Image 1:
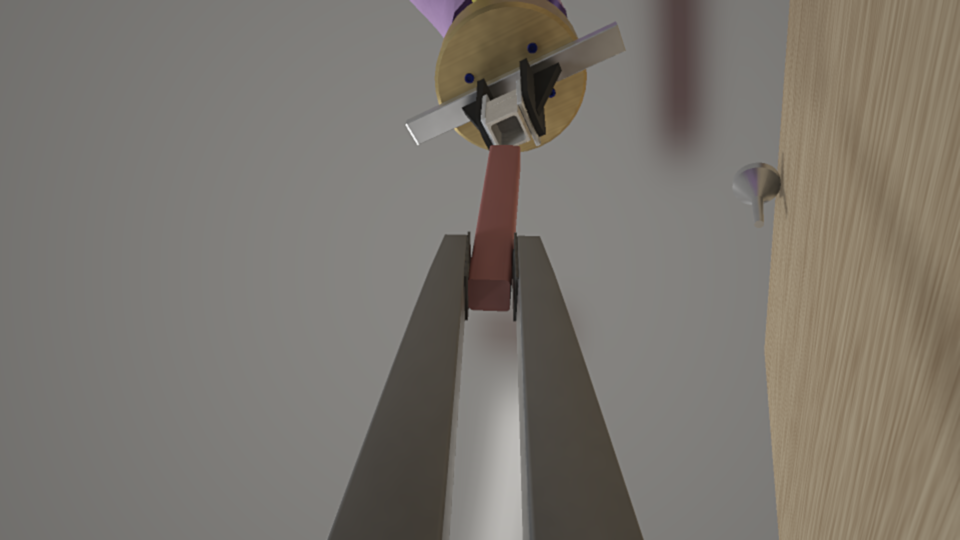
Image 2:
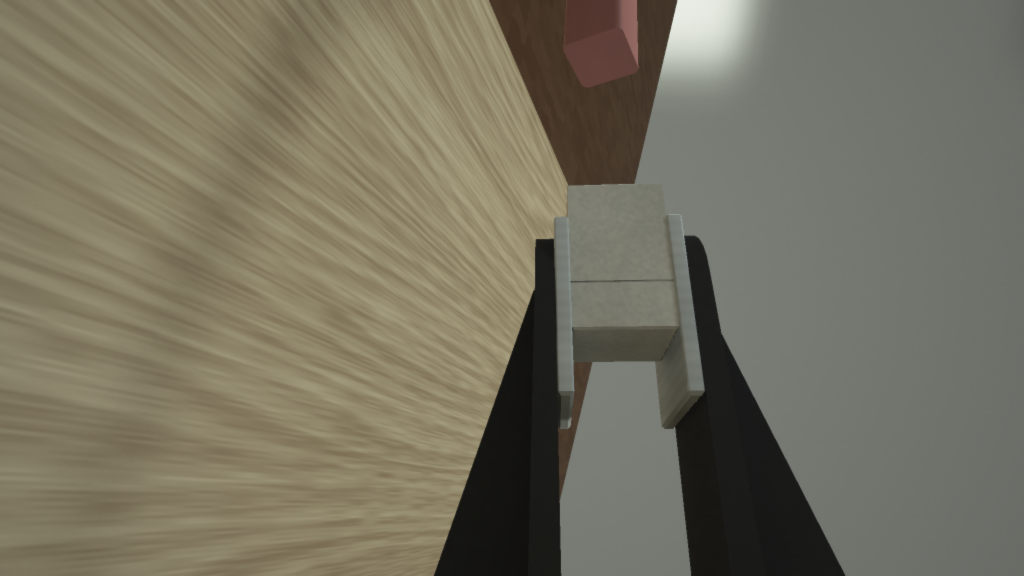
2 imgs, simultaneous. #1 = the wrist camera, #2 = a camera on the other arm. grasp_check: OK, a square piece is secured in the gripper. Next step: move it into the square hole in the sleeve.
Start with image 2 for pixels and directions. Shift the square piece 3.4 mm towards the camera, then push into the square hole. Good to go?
Not yet. That move goes the wrong way. Tilt the square piece's back end 3.7 degrees left, pivoting on its tip. Turn it 23.8 degrees counterclockwise, as seen from its back end. Shift the square piece 3.4 mm away from the camera. Then slide it straight in.
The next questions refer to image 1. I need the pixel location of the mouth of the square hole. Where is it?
(508,132)
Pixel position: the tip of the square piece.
(505,159)
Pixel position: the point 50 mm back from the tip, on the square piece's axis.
(495,240)
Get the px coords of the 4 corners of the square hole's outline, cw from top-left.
(489,125), (515,114), (527,138), (501,150)
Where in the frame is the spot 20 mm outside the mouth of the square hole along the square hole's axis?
(508,154)
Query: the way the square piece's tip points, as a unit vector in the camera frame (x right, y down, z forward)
[0.09, -0.64, 0.76]
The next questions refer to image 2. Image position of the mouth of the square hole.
(610,208)
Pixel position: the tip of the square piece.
(601,59)
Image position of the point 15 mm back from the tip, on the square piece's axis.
(602,3)
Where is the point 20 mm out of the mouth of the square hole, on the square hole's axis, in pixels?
(603,115)
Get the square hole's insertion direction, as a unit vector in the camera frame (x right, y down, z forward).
[-0.02, 0.90, -0.44]
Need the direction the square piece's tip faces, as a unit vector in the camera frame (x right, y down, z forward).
[-0.08, 0.90, -0.44]
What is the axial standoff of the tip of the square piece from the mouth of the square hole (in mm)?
30.1 mm
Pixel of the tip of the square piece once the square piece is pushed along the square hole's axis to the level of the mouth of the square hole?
(611,196)
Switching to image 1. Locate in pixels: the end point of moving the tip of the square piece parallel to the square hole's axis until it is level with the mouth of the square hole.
(505,125)
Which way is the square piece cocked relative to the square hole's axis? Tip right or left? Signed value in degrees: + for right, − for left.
+3.4
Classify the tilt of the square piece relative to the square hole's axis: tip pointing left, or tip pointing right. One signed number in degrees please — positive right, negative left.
+3.4
